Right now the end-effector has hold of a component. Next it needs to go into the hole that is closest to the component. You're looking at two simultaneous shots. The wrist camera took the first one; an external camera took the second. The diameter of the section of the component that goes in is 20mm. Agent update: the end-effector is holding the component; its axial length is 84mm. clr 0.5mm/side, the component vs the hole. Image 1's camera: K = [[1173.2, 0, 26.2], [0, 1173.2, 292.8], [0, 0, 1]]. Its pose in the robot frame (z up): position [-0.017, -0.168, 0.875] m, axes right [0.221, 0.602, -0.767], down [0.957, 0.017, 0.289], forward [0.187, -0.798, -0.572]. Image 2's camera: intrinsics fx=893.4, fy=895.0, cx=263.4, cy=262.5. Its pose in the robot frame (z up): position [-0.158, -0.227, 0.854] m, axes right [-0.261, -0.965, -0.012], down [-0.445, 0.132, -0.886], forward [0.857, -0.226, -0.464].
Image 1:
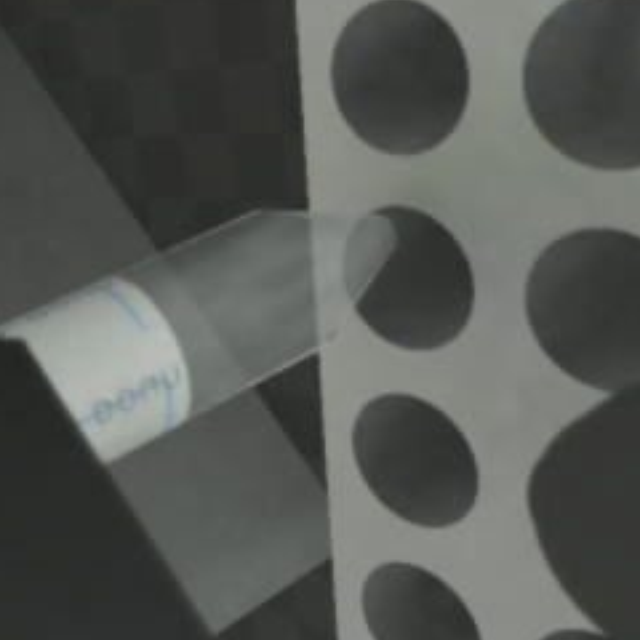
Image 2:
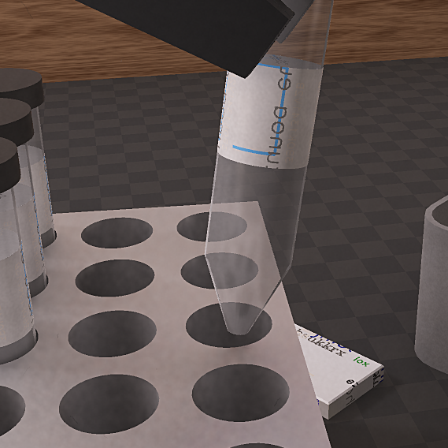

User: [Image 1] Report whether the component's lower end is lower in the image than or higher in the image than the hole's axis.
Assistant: higher
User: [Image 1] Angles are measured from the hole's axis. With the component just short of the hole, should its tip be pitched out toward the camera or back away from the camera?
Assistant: Back away from the camera
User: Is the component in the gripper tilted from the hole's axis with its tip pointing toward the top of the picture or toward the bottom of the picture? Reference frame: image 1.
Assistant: up
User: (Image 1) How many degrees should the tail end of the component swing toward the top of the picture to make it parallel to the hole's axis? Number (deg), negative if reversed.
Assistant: 1.7
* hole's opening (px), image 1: (405, 279)
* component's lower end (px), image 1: (382, 232)
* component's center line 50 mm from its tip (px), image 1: (82, 380)
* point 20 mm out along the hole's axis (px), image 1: (314, 322)
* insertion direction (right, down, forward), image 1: [0.77, -0.29, 0.57]
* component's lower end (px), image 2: (237, 330)
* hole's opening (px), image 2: (229, 323)
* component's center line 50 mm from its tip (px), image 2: (268, 119)
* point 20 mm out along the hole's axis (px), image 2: (226, 250)
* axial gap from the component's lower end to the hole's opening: 2.5 mm
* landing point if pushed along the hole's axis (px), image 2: (238, 339)
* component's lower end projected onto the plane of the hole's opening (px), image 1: (393, 227)
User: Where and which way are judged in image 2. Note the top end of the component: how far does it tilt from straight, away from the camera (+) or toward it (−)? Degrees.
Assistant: 8.0°
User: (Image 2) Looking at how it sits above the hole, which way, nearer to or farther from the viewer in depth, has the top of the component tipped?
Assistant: Away from the viewer
